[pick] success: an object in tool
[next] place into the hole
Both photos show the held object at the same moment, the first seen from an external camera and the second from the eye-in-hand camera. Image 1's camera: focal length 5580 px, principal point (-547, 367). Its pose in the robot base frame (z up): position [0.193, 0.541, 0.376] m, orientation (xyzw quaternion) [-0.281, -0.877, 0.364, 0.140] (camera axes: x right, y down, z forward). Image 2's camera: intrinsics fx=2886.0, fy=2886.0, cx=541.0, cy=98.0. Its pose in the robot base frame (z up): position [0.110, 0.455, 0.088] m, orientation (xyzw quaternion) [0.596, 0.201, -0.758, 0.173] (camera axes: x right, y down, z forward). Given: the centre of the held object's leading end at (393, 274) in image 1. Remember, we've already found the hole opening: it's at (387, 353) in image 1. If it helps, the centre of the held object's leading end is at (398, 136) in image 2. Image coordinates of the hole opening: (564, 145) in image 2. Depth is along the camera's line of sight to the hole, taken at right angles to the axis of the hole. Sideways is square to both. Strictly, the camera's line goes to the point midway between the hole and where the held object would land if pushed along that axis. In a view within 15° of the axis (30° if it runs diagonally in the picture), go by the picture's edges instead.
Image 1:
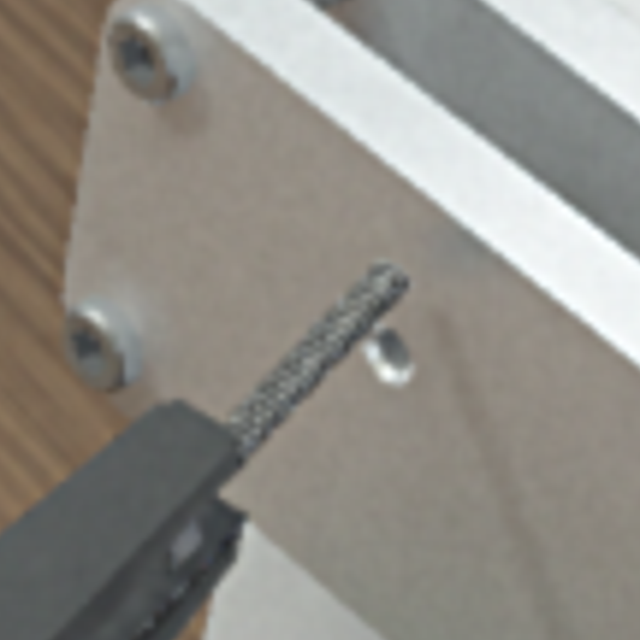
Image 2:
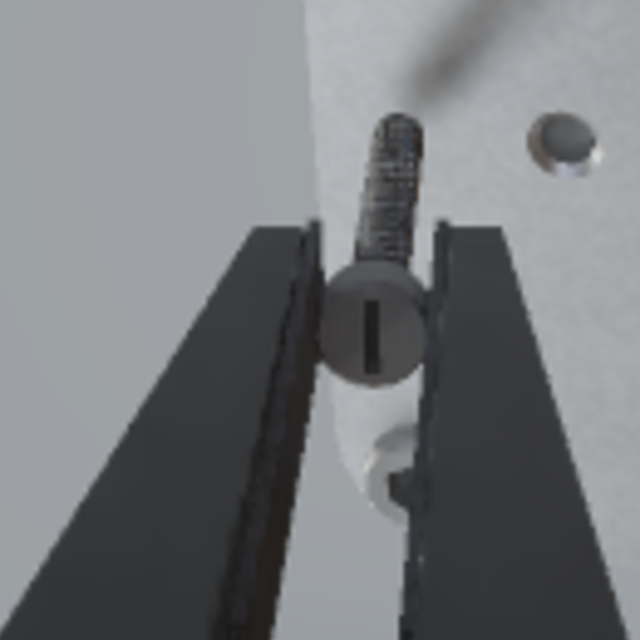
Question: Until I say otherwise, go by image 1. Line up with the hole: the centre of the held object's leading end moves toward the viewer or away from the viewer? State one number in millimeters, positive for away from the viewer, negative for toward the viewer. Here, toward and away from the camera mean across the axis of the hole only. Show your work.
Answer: Image 1: leading end at (393, 274), hole at (387, 353)
Image 2: leading end at (398, 136), hole at (564, 145)
Let g be the gap along the axis, d the offset away from image 1's camera, and s the offset downward in image 1
s ≈ -4.5 mm
In image 1 it looks -2.9 mm out along the axis: 0.82 g + 0.58 d = -2.9
In image 2 it looks -8.8 mm across the axis (right is positive): 0.97 d + 0.24 s = -8.8
Solving: g = 2.1 mm, d = -8.0 mm
Answer: 8.0
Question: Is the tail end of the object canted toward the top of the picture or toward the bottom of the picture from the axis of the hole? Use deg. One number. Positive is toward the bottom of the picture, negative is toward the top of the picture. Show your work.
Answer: Leading end at (393, 274)
10 mm back along its center line: (300, 371)
If it were straight, that would be at (281, 332)
The difference has a component of 43.6 px toward the bottom of the picture
At about 15.4 px/mm, that's 43.6 / 15.4 = 2.8 mm
Its tail end leans asin(2.8 / 10) = 16° that way, so its leading end points toward the top of the picture
Answer: 16
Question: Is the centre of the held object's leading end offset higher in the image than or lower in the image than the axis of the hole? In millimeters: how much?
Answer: Higher, 4.5 mm
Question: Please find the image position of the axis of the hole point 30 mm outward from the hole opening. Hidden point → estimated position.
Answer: (48, 533)
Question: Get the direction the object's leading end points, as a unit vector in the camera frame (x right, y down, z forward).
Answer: [0.67, -0.65, 0.37]
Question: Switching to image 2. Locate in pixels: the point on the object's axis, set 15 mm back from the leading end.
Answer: (384, 239)
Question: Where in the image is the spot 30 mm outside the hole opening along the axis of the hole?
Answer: (424, 469)
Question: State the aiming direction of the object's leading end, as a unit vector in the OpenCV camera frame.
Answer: [0.00, -0.34, 0.94]
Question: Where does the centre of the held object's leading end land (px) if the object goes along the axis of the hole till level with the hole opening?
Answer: (408, 116)
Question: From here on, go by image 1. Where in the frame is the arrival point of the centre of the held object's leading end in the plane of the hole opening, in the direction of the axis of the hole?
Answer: (417, 261)
